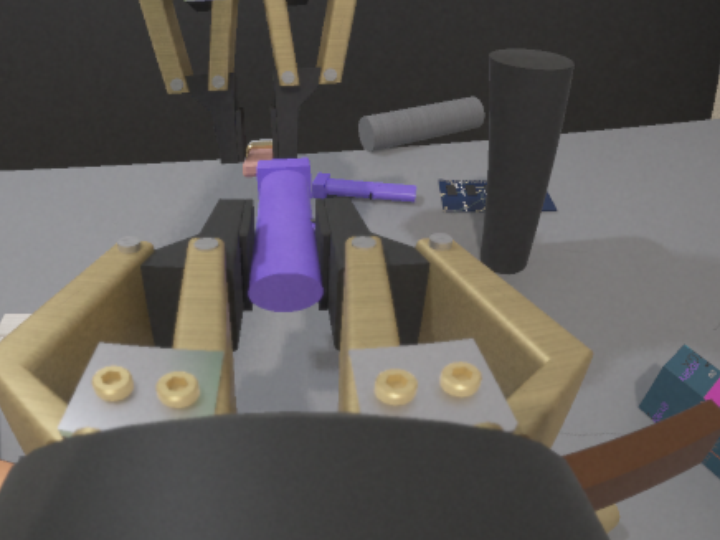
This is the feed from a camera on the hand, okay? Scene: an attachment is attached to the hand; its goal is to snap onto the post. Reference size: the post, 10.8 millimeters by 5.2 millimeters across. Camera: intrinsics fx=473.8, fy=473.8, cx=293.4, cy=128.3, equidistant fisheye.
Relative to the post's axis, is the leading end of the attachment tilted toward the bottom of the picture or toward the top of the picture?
Up
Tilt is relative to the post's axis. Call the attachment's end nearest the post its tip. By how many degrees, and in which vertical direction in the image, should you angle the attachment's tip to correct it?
11.7° down
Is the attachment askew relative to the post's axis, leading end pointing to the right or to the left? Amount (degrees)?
Right, 1.2 deg
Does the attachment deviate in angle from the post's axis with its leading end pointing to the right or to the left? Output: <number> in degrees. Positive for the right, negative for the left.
1.2
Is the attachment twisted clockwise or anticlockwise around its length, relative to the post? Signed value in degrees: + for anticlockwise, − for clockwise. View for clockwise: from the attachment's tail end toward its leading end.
-0.2
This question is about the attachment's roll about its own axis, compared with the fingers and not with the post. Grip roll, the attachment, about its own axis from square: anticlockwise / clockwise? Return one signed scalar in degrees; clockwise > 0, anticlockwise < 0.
-2.8
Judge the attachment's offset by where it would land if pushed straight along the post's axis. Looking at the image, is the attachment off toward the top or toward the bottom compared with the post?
It's off toward the bottom of the image.
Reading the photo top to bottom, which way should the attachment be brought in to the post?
Toward the top
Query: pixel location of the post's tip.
(258, 169)
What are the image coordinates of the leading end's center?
(284, 175)
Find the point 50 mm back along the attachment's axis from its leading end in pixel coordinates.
(285, 245)
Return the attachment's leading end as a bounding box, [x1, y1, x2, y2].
[257, 157, 310, 192]
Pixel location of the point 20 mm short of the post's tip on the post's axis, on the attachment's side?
(256, 178)
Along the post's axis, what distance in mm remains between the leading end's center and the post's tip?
Can't tell exactly from nearly end-on: about 0 to 12 mm. A look from the side would settle it.
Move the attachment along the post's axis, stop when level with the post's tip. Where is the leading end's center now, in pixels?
(284, 174)
